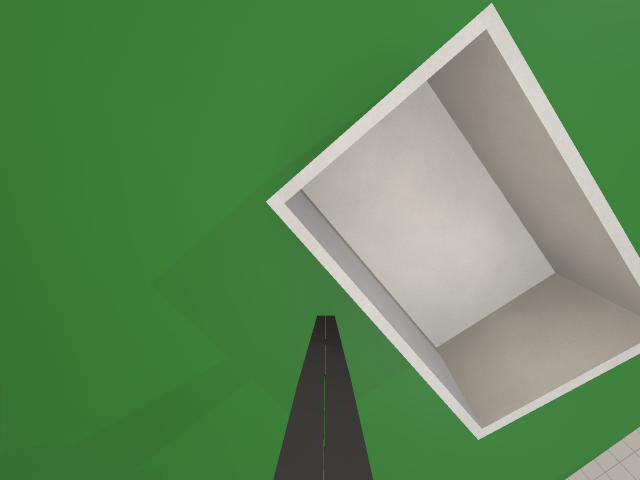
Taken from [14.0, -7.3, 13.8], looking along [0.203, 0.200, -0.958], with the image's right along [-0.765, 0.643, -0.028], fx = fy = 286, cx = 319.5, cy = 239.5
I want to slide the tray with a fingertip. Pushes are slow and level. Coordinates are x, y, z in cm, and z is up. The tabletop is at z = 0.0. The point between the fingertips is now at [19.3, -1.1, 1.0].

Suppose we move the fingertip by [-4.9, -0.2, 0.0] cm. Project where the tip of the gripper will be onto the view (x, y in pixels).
[402, 261]

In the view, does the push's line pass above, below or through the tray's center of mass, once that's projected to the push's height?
Through it

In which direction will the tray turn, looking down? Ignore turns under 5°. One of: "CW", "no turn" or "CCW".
no turn
